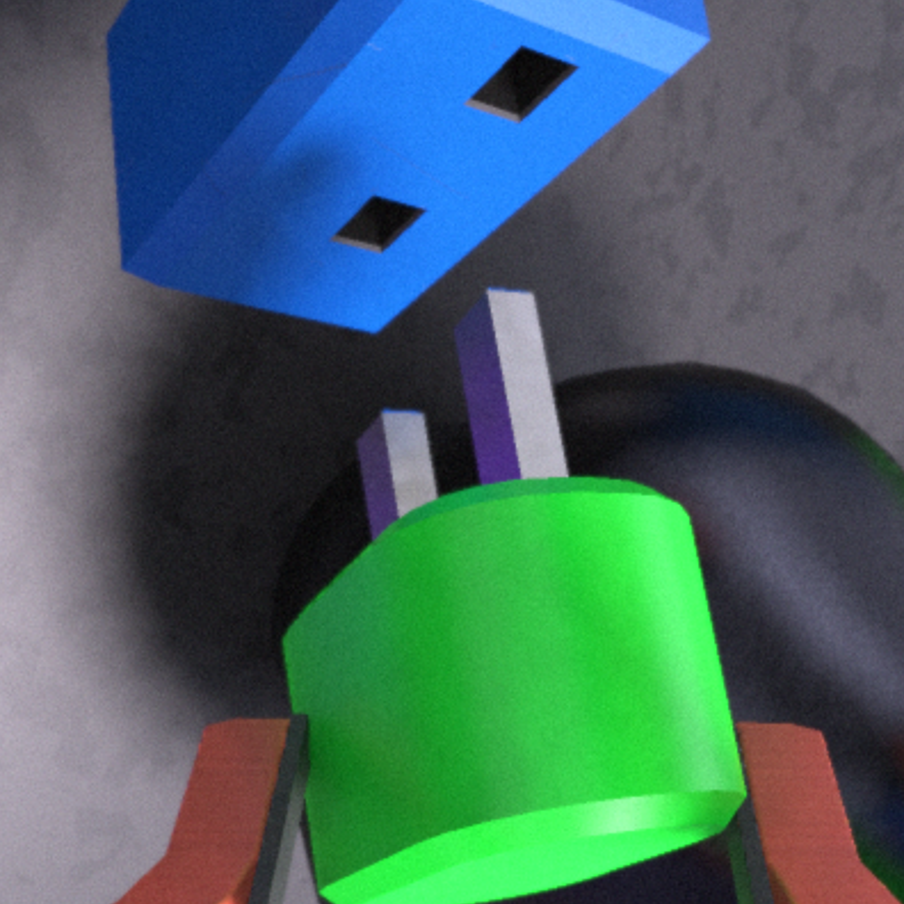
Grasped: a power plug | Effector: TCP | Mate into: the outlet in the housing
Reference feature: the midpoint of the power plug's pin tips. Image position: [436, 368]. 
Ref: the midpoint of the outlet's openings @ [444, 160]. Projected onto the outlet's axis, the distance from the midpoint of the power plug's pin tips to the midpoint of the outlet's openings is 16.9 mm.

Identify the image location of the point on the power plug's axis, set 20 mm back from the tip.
[475, 591]
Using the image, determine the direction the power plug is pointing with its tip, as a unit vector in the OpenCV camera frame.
[-0.17, -0.96, 0.23]
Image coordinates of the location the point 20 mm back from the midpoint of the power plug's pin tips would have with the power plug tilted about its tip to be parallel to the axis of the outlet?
[464, 591]
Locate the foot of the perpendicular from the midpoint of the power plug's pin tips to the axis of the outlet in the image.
[468, 340]
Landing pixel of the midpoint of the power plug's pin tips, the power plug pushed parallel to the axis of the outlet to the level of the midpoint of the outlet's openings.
[414, 193]
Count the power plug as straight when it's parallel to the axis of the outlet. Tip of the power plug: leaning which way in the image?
Left
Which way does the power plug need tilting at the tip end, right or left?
Right
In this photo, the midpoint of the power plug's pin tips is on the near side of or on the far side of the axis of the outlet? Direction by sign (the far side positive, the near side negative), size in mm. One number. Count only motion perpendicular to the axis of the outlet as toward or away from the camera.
4.5
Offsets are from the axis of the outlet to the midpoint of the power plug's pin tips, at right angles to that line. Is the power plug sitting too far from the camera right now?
Yes
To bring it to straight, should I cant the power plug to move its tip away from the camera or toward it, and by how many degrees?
Tip away from the camera, 2°
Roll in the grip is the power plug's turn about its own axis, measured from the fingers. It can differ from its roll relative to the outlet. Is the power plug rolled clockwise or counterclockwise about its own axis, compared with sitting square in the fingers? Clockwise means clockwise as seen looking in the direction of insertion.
clockwise
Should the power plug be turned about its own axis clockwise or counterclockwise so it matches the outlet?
clockwise
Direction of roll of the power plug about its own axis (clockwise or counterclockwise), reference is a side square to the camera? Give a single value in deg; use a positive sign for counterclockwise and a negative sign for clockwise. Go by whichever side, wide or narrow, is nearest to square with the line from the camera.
-28
